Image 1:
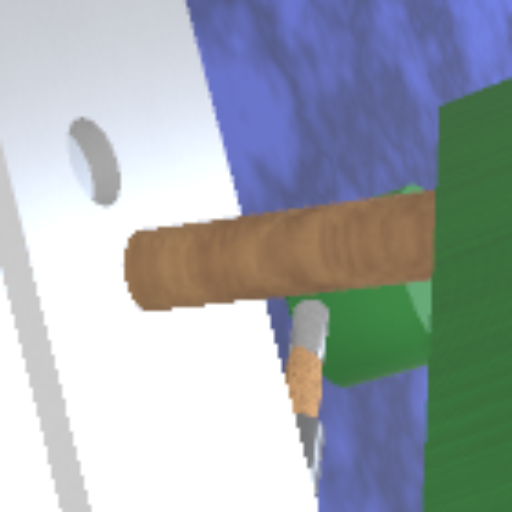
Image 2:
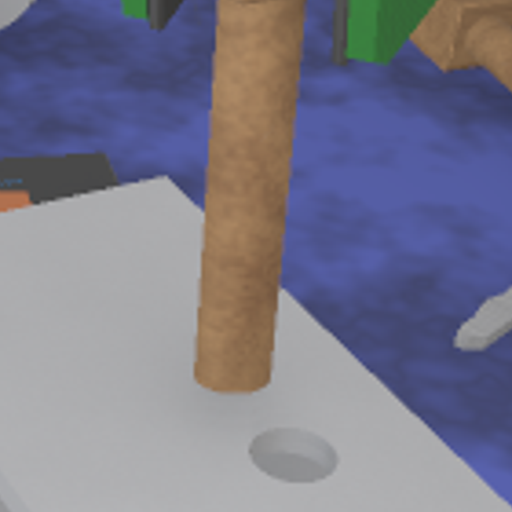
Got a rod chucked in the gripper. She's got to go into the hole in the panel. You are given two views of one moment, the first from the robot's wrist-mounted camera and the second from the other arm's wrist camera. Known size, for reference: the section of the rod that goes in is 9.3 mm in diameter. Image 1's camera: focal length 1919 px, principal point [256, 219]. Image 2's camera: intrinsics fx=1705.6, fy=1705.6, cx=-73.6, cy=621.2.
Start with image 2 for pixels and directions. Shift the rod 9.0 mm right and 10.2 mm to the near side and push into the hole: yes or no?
No. Tilt the rod's tail end 5° right and 8° to the near side, pivoting on its tip. Then make that move, and push it straight in.

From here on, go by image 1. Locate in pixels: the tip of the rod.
[145, 271]

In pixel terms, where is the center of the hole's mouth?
[94, 161]

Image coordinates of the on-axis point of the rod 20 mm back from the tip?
[304, 251]

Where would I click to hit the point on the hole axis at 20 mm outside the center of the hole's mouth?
[246, 108]

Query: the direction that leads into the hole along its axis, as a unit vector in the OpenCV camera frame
[-0.86, 0.28, 0.43]

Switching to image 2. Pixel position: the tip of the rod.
[232, 376]

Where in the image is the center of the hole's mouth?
[293, 454]

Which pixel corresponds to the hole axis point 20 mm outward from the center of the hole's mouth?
[324, 313]

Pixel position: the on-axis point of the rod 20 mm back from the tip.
[244, 221]

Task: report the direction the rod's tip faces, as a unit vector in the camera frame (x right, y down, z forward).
[0.03, 0.81, 0.58]

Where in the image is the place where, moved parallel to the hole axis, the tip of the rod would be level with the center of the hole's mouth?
[229, 392]

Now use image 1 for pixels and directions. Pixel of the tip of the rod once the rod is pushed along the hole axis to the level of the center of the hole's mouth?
[126, 277]

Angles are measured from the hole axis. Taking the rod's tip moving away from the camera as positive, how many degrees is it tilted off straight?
2°

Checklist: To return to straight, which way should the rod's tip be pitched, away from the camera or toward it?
The tip should be pitched 2° toward the camera.

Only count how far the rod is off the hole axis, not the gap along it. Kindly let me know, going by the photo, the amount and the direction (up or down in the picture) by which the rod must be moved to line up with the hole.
Up, 13.5 mm

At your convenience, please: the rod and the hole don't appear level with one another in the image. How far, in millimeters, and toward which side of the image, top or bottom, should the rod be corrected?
Toward the top, 13.5 mm
